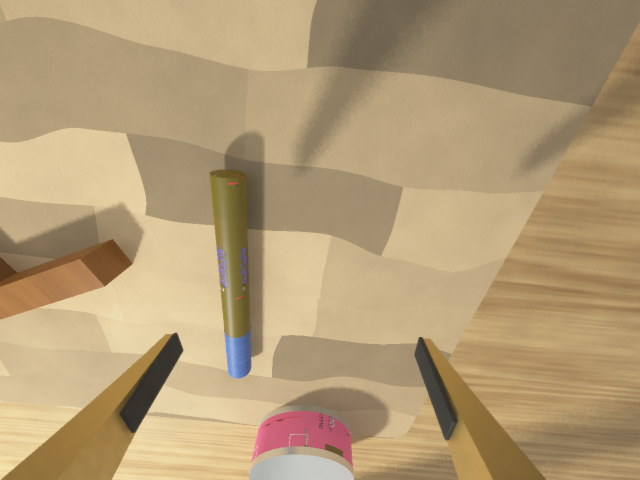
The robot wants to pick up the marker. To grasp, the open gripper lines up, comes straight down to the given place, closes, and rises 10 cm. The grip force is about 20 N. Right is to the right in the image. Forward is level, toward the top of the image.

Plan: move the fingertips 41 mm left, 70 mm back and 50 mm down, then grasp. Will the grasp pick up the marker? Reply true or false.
true

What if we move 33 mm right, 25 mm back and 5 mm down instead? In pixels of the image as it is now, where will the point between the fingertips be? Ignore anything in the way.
(373, 374)

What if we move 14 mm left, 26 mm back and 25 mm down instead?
(279, 337)

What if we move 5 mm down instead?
(298, 333)

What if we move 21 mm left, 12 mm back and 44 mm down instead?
(270, 294)
